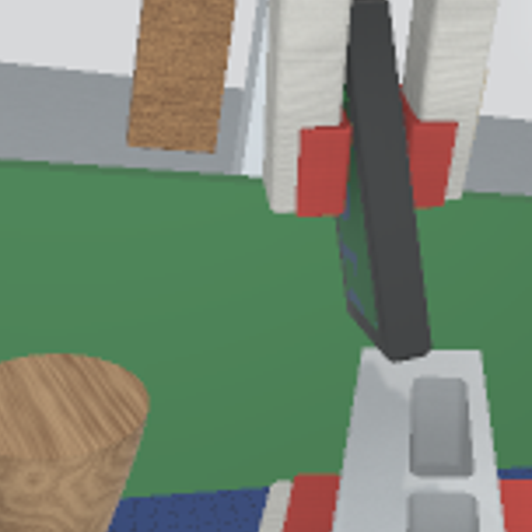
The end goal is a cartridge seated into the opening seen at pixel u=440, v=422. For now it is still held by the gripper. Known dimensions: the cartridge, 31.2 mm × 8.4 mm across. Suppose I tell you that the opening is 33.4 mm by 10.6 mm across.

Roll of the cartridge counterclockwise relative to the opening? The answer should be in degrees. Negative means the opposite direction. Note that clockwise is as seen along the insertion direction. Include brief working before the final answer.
Across its tip, its midline runs from (372, 338) to (402, 331)
Matched to the opening, that would run from (371, 336) to (402, 333)
So it's rolled about 19° counterclockwise
Answer: +19
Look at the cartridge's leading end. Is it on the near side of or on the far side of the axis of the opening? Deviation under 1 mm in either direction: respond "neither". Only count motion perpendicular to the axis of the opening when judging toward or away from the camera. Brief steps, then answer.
Tip at (387, 335), opening at (440, 422)
Gap along the axis ≈ 11.5 mm
Pushed straight in, it lands at (386, 391)
Its miss has a component of 29.9 px to the far side
Scale that way ≈ 2.79 px/mm
Offset = 29.9 / 2.79 = 10.7 mm
Answer: far side
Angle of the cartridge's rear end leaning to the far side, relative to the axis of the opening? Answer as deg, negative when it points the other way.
+5
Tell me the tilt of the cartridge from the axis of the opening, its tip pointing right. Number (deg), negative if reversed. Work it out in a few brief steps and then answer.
Tip at (387, 335)
50 mm back along its center line: (352, 70)
If it were straight, that would be at (389, 70)
The difference has a component of 37.8 px left
At about 5.62 px/mm, that's 37.8 / 5.62 = 6.7 mm
Its rear end leans asin(6.7 / 50) = 8° that way, so its tip points right
Answer: +8
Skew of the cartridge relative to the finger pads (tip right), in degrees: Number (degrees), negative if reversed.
+6
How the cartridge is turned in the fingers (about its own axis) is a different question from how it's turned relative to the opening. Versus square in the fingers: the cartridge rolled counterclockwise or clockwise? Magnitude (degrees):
0 degrees
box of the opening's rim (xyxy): [409, 377, 473, 478]
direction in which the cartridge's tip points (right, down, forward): [0.12, 0.98, 0.12]
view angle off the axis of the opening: 60 degrees
